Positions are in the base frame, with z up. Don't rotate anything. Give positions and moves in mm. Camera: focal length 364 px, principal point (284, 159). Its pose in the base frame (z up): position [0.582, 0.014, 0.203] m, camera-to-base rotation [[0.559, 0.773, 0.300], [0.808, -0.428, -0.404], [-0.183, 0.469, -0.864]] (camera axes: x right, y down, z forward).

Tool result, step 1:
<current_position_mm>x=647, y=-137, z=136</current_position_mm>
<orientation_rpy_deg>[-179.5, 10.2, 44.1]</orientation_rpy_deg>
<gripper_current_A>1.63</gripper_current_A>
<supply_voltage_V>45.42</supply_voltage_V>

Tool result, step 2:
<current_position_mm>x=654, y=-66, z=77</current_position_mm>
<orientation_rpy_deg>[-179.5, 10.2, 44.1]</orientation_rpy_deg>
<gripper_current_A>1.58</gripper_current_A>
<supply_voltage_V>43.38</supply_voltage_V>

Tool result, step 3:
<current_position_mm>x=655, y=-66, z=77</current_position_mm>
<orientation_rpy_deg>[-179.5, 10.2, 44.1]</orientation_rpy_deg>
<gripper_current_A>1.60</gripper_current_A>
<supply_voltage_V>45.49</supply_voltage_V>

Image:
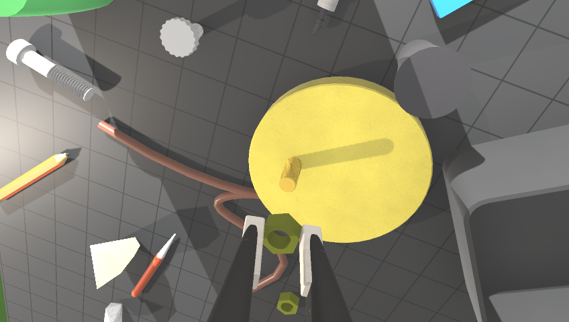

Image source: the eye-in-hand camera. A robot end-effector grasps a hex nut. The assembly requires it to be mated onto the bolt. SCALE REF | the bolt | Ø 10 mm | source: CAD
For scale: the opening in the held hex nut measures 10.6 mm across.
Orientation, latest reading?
[-179.5, 10.2, 44.1]
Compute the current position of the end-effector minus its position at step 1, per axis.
x=8, y=71, z=-59
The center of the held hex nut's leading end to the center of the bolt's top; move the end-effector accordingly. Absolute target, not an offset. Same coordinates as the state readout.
x=653, y=-70, z=41
